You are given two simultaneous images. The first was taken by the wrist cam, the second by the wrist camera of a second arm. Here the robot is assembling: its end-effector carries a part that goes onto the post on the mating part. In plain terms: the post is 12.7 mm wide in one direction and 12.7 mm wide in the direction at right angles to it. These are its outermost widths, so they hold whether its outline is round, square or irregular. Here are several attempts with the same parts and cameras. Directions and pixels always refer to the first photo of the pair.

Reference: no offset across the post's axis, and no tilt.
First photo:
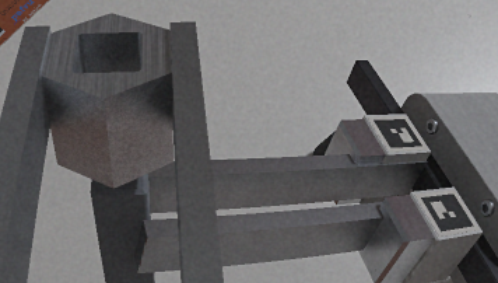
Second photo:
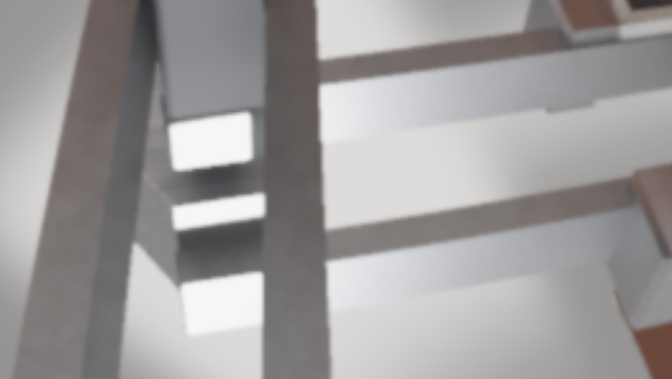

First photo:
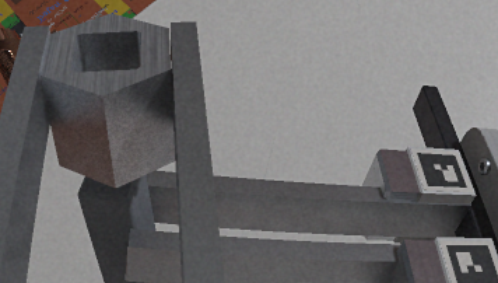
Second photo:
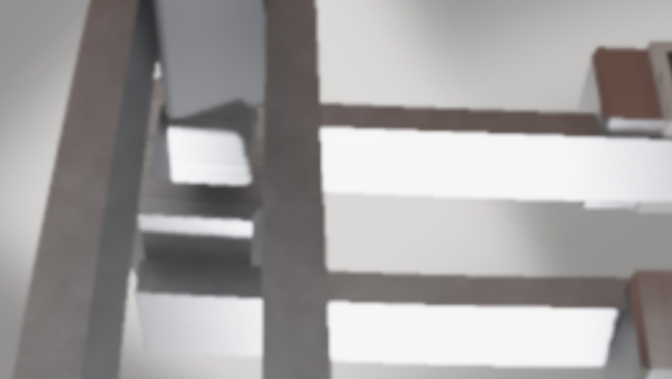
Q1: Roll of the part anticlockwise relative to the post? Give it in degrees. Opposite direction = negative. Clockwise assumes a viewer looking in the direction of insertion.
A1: 14.2
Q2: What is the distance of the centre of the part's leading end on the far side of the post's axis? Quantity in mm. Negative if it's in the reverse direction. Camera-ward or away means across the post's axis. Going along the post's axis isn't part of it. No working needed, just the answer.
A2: 0
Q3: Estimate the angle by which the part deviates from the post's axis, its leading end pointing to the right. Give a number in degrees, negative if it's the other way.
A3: -3.1

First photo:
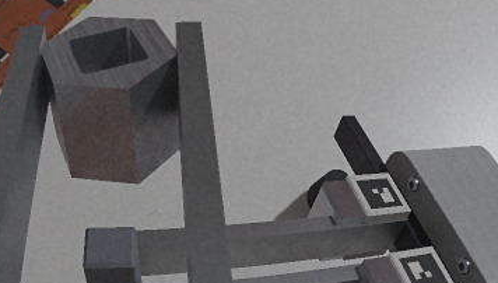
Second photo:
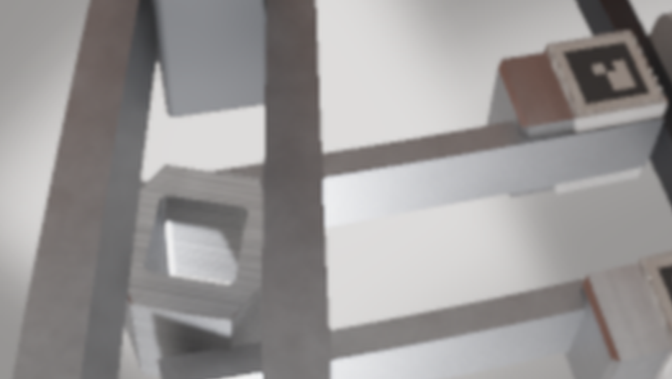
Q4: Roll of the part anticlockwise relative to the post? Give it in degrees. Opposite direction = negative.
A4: 19.1
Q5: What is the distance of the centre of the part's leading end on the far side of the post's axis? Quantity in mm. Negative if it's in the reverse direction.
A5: 3
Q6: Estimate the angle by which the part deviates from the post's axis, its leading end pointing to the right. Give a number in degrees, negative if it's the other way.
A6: 0.7

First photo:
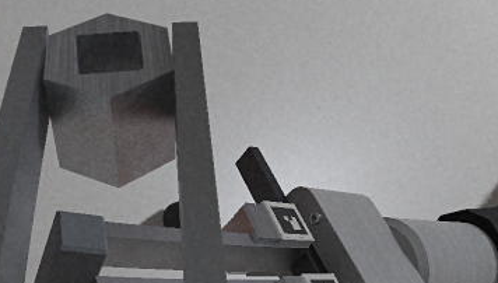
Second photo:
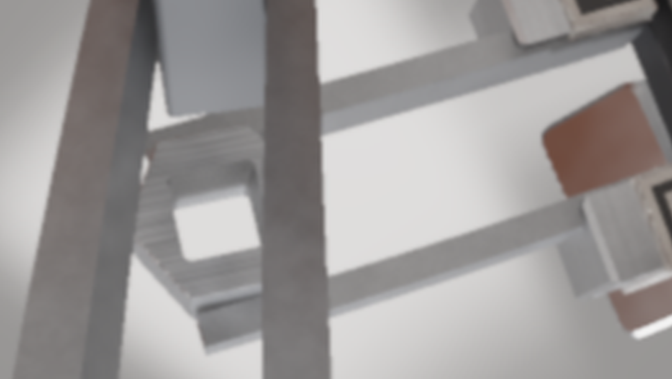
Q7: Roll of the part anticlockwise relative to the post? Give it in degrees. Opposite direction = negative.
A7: -3.3
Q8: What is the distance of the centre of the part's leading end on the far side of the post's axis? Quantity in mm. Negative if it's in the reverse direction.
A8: 0
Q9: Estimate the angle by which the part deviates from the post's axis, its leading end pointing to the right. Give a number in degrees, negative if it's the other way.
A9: 18.9

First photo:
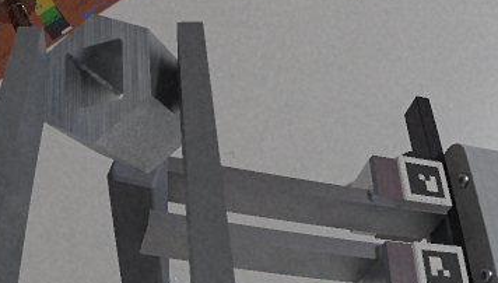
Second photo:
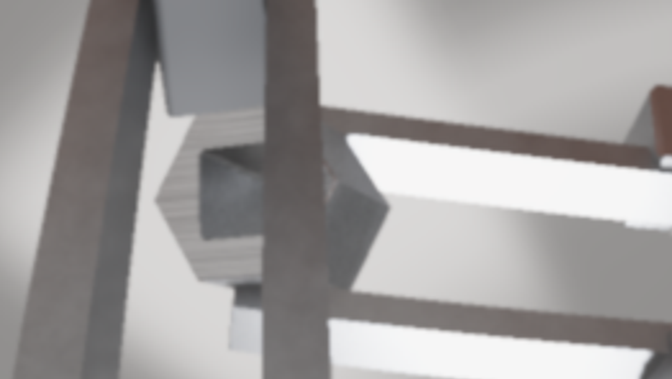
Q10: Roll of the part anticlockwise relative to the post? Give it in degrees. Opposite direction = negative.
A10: 13.8
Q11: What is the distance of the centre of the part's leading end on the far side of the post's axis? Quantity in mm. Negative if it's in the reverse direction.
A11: -4
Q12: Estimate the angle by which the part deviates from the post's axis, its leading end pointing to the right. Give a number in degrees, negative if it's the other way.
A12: 24.7

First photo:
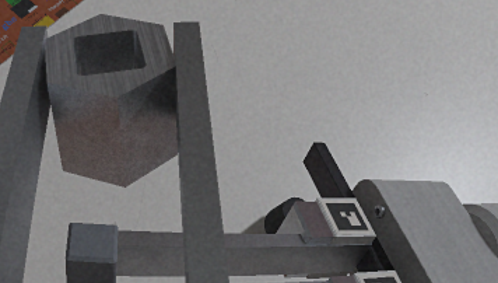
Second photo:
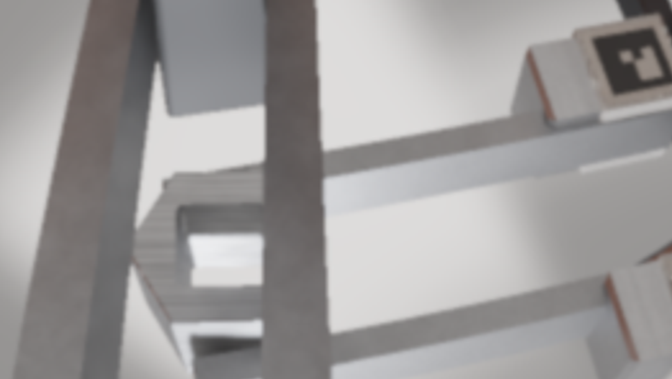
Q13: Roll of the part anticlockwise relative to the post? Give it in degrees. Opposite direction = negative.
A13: 9.5
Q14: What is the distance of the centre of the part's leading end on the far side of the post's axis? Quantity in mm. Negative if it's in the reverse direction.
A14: 1
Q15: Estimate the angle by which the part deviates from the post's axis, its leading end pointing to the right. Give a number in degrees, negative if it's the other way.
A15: 6.5
